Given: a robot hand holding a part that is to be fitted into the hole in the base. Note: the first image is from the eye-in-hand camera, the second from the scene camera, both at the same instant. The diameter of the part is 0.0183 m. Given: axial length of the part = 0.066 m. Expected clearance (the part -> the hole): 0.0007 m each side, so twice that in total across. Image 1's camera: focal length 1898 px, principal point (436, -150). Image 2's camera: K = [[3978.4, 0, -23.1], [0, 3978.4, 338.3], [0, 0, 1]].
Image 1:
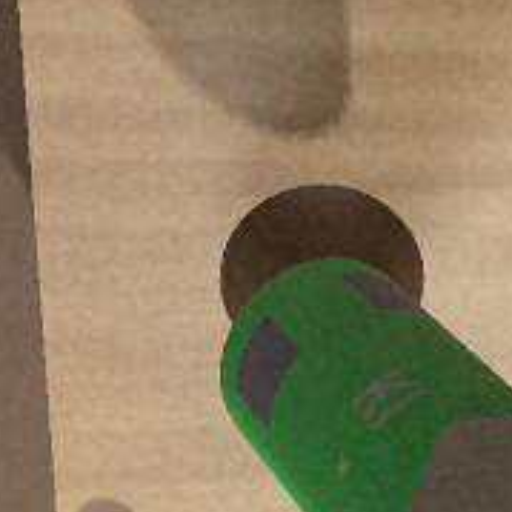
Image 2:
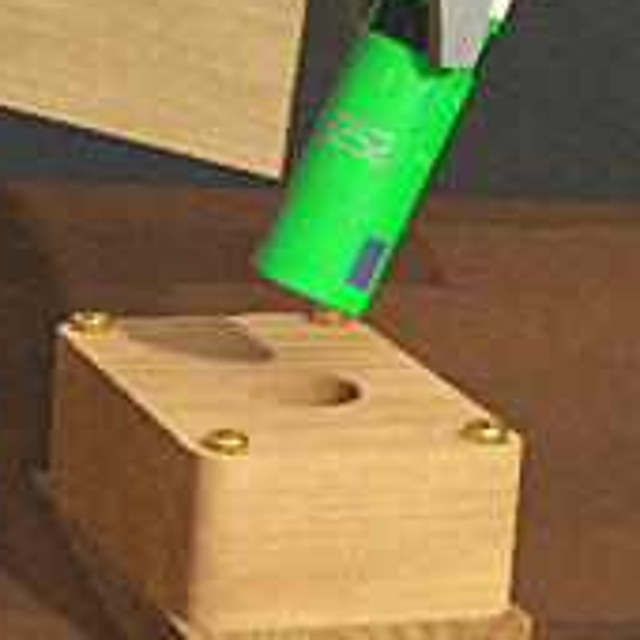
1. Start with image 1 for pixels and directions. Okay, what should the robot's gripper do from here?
Swing the part's tail end 24 degrees to the left and 5 degrees further from the camera, pivoting on its tip. Then slide it straight in.
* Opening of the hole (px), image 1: (322, 279)
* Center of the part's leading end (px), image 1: (316, 355)
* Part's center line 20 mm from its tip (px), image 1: (412, 457)
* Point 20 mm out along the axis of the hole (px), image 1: (315, 385)
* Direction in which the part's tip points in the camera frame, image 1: [-0.43, -0.16, 0.89]
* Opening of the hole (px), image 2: (297, 388)
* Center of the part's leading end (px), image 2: (304, 292)
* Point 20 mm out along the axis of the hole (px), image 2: (306, 260)
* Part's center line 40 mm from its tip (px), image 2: (419, 51)
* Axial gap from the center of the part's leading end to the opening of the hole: 15.0 mm
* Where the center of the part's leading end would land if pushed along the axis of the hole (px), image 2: (297, 388)
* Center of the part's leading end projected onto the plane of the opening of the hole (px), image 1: (321, 278)
